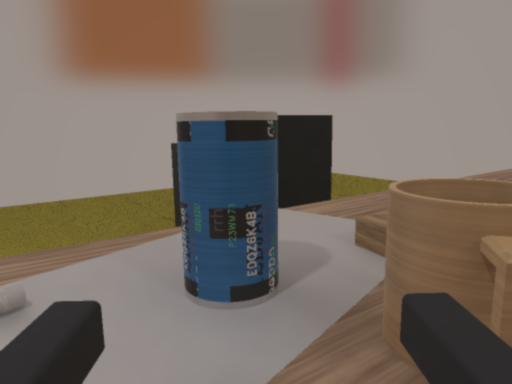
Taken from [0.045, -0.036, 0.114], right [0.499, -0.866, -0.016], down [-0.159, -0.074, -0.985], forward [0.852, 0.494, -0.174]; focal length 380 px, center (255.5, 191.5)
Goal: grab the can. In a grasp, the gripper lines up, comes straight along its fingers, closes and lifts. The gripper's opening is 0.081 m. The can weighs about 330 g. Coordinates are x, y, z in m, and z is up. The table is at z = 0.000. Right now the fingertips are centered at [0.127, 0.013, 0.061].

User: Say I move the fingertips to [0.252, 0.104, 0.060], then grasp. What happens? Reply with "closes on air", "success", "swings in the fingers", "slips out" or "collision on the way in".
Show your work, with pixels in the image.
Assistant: Open fingertips: [170, 209] and [290, 206]
Their height above the table: 0.060 m
Way in: clear.
The fingers overlap it by 0.027 m from their tips.
Width at the pads: 0.063 m
Once gripped, the pads press on it about 15° from head-on.
Weight: about 330 g
Center of mass: [229, 203]
The pads can hold that.
Answer: success

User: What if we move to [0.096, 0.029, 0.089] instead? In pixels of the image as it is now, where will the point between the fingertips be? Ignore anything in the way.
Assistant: [110, 246]

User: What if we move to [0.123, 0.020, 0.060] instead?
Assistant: [222, 326]
